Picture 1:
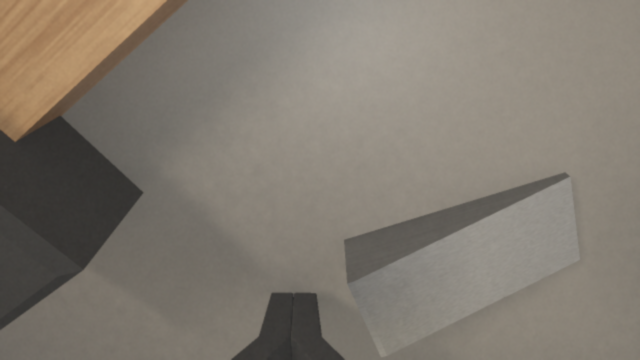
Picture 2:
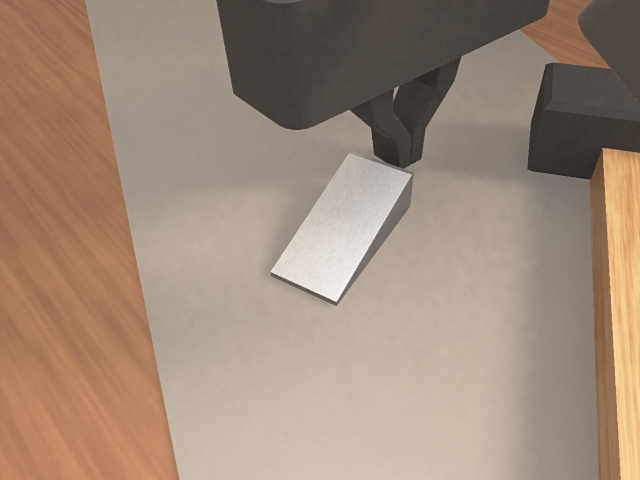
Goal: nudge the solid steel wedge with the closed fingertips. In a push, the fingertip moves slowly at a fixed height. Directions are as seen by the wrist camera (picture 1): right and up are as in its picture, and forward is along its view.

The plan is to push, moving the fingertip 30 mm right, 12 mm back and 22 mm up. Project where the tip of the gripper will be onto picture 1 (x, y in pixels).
[385, 256]

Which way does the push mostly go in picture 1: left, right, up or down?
right

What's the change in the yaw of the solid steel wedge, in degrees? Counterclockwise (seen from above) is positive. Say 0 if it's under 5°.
-20
